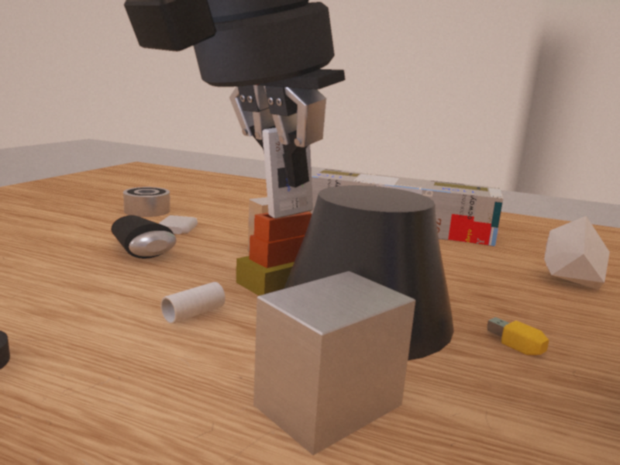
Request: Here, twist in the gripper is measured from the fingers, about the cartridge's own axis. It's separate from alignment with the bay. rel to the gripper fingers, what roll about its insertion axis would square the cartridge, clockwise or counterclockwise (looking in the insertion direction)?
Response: counterclockwise
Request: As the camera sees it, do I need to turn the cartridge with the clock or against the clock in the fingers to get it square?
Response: against
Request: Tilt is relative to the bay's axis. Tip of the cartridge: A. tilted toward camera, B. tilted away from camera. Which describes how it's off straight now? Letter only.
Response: B
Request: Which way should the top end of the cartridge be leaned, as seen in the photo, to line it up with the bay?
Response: Right
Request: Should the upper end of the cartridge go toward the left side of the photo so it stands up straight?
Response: No
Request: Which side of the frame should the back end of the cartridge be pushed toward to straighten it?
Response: Right
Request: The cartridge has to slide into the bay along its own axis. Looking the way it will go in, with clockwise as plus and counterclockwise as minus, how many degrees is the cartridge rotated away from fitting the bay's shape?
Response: +12°
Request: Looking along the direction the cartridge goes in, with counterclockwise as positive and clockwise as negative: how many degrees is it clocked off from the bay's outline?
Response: -12°
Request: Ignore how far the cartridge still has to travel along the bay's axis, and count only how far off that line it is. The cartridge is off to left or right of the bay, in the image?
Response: Right
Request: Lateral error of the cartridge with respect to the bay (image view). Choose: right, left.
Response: Right
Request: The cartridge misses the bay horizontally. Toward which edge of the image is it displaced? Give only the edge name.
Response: right
